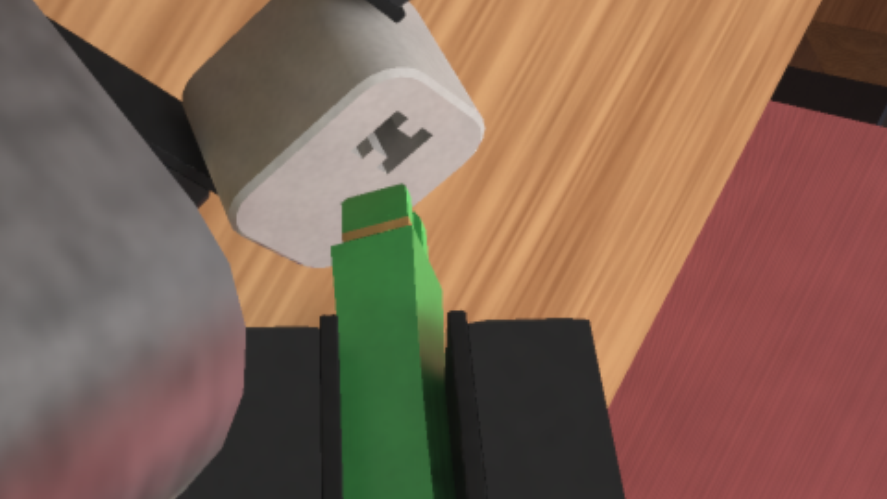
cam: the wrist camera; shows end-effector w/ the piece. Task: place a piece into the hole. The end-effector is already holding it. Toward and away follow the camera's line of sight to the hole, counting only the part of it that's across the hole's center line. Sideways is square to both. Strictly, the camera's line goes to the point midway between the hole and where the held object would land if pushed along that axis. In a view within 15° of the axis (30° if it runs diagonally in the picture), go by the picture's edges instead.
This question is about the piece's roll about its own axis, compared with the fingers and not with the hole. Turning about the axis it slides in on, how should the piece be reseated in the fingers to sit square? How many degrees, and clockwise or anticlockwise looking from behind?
18.3 degrees clockwise
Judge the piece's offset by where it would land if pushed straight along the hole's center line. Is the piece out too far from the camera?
No
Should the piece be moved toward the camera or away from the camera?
away from the camera
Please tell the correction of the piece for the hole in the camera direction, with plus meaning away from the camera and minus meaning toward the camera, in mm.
+8 mm
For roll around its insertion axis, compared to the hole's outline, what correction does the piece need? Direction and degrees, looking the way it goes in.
Counterclockwise 21.2°
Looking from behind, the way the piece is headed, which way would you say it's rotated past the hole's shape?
Clockwise.
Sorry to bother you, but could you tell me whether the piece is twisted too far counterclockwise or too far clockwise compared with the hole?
Clockwise
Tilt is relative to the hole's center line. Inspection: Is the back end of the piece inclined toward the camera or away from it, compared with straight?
The back end is inclined 9.7° toward the camera.
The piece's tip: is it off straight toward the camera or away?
Away, by 9.7°.
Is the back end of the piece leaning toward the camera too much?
Yes
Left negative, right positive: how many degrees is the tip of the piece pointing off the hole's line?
16.0°
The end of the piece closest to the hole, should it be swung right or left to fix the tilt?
It should be swung left.
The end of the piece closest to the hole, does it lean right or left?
It leans right.
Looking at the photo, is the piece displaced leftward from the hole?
Yes
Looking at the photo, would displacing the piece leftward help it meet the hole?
No
